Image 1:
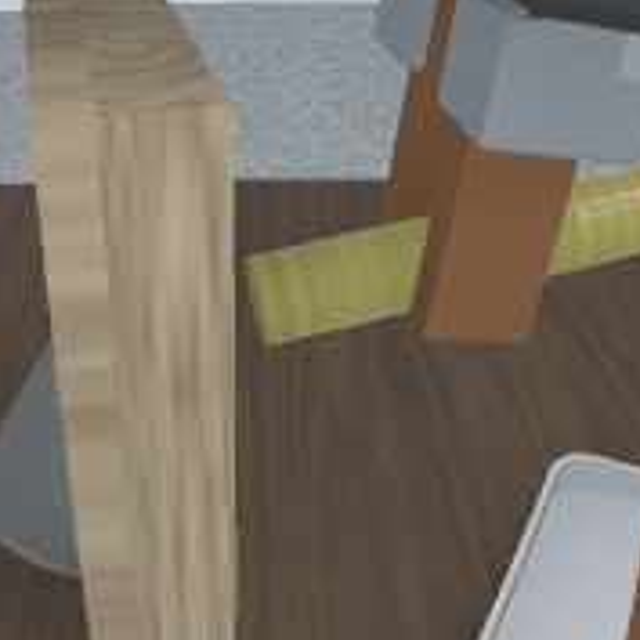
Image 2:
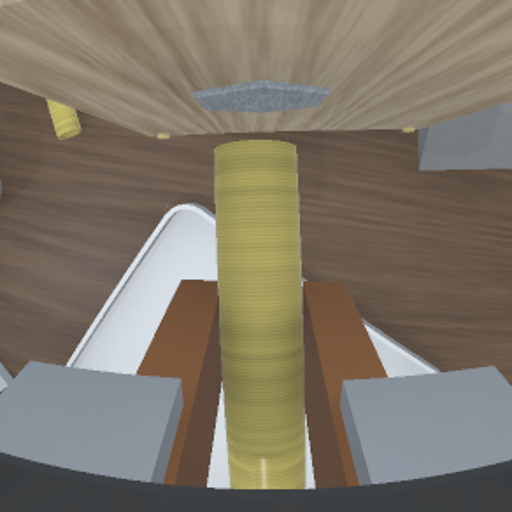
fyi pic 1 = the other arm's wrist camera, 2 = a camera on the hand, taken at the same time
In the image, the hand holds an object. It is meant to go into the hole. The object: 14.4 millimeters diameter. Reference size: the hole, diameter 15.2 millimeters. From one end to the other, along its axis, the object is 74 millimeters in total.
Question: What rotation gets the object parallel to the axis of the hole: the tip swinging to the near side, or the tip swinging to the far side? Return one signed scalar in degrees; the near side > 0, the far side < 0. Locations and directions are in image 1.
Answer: 4

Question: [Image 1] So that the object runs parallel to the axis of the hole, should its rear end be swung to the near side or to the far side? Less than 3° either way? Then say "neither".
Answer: far side

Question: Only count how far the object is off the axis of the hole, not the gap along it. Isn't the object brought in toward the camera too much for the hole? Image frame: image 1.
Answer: Yes

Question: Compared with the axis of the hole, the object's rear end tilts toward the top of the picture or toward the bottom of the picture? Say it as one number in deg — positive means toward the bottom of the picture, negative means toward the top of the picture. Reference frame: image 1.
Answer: -7
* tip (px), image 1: (255, 302)
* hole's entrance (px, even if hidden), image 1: (198, 321)
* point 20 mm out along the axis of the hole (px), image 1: (319, 308)
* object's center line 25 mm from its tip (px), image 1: (404, 266)
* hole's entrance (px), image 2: (261, 102)
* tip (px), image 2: (255, 149)
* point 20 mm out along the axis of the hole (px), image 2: (265, 210)
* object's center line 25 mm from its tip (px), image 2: (260, 293)
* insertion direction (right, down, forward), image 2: [-0.03, -1.00, -0.03]
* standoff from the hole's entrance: 9.0 mm
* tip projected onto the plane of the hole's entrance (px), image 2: (253, 99)
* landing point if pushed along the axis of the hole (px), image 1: (199, 308)

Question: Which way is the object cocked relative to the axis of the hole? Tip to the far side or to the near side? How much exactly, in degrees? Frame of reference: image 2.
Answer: 8° to the far side
